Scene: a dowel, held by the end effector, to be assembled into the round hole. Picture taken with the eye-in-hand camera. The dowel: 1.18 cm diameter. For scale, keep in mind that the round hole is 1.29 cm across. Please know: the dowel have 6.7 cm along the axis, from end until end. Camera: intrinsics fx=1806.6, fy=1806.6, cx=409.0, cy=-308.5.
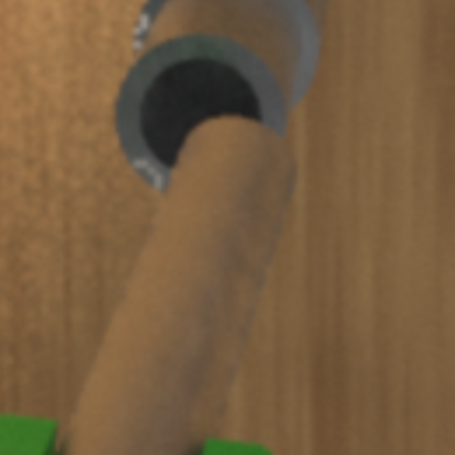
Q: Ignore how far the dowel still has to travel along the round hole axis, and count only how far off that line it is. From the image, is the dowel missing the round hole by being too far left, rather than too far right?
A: No

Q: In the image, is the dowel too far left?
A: No

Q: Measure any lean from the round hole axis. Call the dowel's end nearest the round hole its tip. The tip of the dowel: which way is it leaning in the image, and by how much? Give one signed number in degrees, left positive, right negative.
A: -2°

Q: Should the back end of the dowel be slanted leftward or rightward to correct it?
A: It should be slanted rightward.

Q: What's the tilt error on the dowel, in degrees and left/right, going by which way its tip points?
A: 2° right

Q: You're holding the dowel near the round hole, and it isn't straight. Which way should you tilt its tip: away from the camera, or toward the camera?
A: away
